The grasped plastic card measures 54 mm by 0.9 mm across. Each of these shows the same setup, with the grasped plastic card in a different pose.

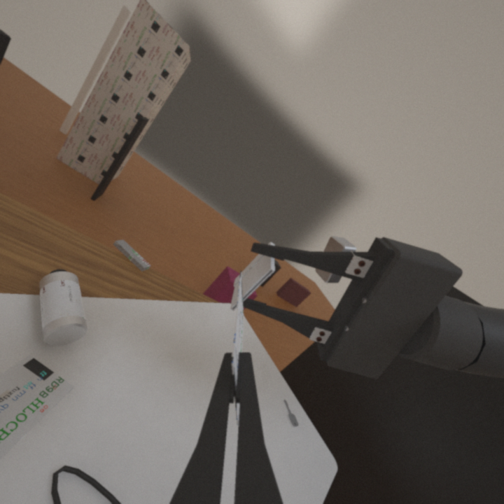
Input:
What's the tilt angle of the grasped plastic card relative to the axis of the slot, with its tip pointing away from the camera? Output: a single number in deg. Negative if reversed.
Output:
1
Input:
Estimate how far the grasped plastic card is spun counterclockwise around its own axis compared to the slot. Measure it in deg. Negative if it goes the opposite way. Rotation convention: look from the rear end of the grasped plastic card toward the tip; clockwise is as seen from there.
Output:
39
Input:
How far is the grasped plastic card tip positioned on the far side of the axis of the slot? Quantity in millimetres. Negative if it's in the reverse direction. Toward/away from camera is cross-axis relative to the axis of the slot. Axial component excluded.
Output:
6.9
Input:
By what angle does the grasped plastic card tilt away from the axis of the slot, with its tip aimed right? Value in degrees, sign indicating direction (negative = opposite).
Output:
-3
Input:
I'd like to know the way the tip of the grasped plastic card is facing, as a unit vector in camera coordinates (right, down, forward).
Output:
[0.00, -0.44, 0.90]

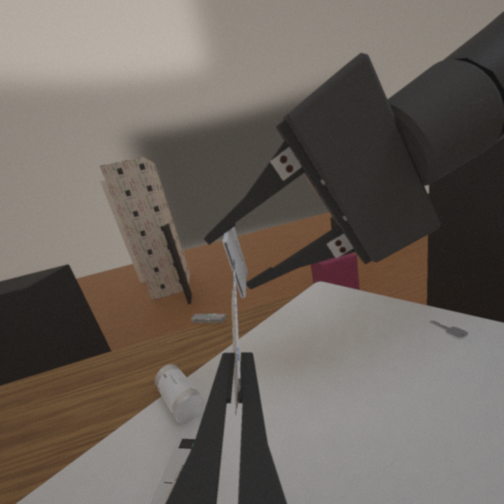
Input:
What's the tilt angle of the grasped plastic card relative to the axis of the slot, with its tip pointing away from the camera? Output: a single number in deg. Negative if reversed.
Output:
-15
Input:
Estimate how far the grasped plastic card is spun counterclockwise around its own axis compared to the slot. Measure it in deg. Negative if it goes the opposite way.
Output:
-18
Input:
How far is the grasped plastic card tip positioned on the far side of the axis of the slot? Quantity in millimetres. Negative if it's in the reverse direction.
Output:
6.0
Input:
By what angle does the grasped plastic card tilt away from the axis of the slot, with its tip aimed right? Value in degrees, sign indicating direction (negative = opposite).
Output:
-6
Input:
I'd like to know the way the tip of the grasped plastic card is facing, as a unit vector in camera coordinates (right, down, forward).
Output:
[-0.09, -0.67, 0.73]

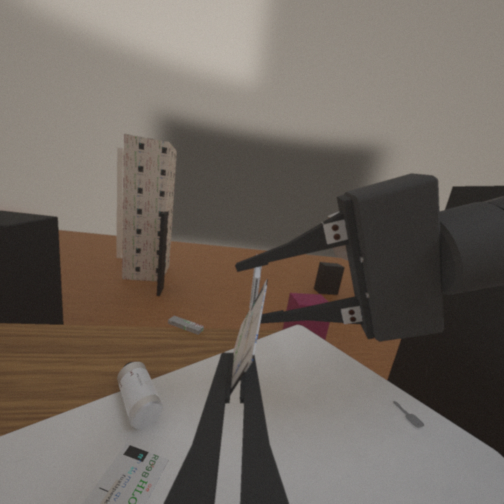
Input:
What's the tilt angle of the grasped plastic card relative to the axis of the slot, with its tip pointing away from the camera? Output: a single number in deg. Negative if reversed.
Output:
1
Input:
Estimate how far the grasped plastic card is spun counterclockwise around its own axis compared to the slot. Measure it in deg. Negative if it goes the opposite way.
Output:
-19
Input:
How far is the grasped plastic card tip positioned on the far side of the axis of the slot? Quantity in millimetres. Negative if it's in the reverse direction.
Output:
-3.6
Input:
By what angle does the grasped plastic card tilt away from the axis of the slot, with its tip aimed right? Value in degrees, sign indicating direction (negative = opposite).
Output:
5
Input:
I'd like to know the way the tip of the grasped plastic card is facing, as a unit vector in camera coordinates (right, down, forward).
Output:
[0.15, -0.35, 0.93]
